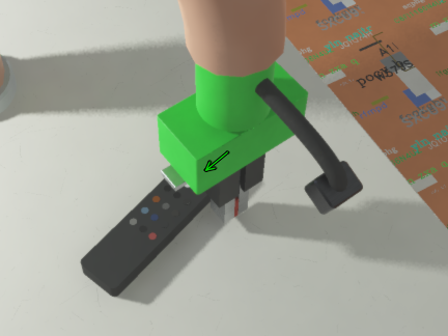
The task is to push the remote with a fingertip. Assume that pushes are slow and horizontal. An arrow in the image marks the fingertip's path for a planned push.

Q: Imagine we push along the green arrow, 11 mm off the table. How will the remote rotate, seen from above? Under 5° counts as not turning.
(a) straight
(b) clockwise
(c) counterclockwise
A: a
